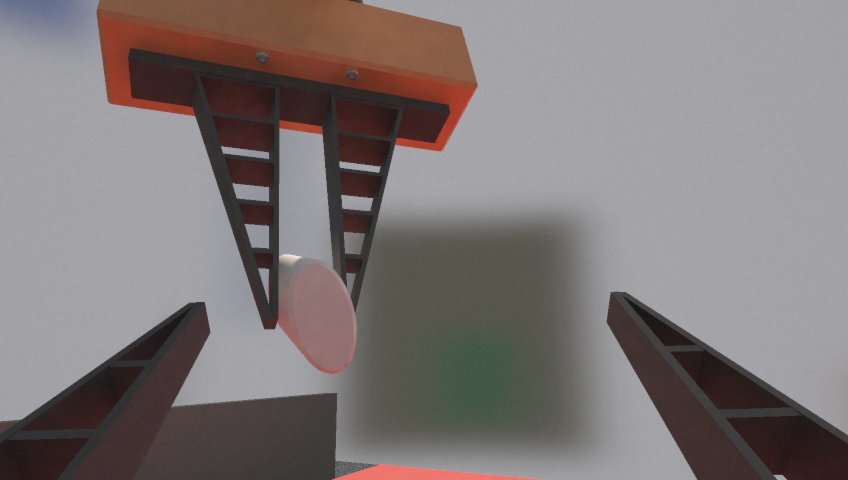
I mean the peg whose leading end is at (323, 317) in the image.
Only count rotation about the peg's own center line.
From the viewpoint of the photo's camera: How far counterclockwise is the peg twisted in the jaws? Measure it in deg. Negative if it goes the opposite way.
18

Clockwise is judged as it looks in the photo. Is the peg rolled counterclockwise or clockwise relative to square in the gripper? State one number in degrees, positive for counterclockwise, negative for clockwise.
18

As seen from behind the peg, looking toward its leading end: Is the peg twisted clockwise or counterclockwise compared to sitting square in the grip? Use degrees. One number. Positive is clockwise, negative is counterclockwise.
18

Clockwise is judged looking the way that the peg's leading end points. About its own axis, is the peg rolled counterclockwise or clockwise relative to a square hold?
Clockwise
